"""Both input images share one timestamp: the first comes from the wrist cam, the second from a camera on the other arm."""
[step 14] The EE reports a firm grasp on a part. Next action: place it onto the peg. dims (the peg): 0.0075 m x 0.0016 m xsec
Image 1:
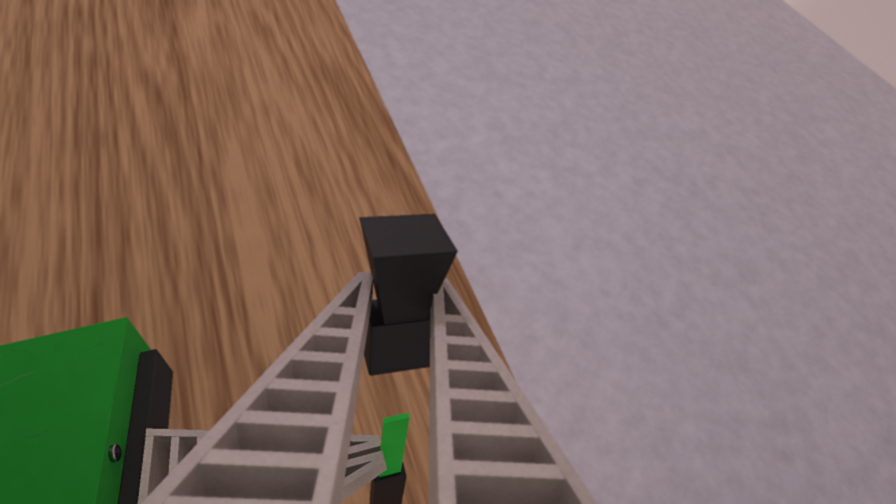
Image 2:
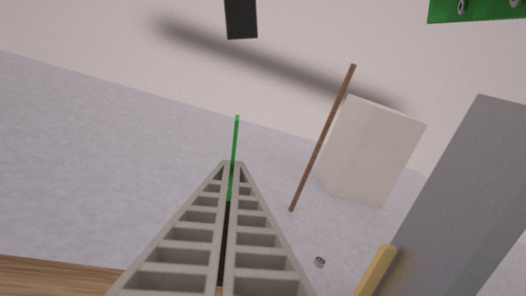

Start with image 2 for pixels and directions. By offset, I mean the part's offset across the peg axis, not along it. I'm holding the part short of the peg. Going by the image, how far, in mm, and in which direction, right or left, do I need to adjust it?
0.8 mm, right
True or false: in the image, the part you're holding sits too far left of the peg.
True
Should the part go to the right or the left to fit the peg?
It should go to the right.
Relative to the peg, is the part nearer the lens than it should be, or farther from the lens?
Nearer
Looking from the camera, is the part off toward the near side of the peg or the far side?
Near side
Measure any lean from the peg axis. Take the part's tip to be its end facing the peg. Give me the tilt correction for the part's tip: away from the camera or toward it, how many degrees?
Away from the camera, 2°
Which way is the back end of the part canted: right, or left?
It's canted left.
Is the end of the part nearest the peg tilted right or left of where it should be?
right
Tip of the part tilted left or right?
Right
